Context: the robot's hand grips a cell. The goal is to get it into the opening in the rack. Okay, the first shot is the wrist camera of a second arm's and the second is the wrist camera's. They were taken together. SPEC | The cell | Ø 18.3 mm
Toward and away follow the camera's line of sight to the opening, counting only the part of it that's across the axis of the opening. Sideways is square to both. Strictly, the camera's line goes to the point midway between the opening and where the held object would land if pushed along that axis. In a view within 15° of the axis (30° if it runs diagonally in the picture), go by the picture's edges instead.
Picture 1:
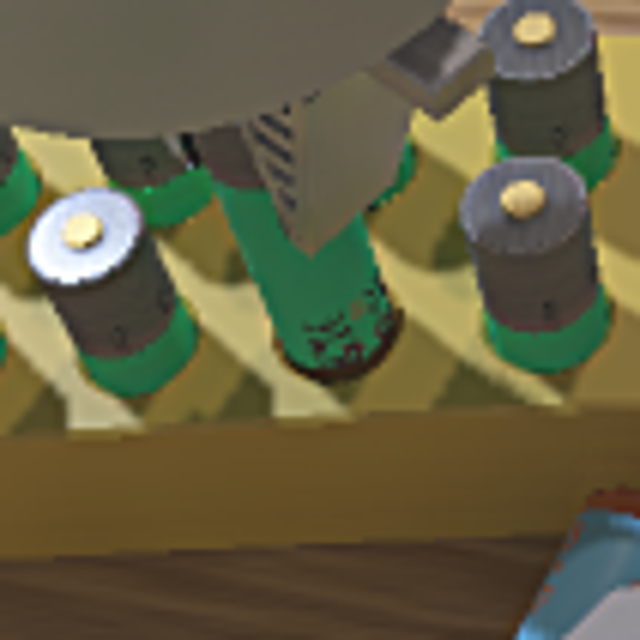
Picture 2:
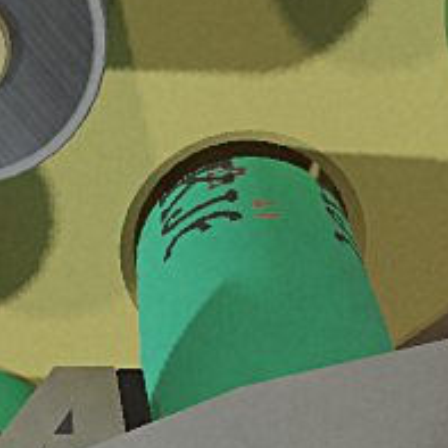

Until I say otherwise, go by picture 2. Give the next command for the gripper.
It's lined up and straight, so guide it straight in.

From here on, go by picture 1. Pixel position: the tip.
(335, 321)

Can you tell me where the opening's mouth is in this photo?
(337, 328)

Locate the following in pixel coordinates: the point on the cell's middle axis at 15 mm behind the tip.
(313, 265)

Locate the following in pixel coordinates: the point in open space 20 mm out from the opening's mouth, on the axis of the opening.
(310, 252)

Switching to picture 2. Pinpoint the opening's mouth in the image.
(242, 249)

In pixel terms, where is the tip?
(243, 258)

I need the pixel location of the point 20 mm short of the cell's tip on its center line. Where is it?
(264, 366)

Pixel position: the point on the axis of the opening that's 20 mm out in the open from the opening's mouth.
(263, 352)

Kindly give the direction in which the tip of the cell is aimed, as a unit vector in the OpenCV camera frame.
[0.06, -0.53, 0.85]

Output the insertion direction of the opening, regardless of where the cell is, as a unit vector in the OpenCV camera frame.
[0.05, -0.52, 0.85]

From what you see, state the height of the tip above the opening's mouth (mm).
1.9 mm

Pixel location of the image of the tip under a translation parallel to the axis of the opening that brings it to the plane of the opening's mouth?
(241, 250)

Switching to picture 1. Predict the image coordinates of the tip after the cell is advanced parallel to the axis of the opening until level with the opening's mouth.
(337, 328)

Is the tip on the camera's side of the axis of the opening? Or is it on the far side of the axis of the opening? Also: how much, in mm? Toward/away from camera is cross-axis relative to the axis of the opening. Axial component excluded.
0.0 mm

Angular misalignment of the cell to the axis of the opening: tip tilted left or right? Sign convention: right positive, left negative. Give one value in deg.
1
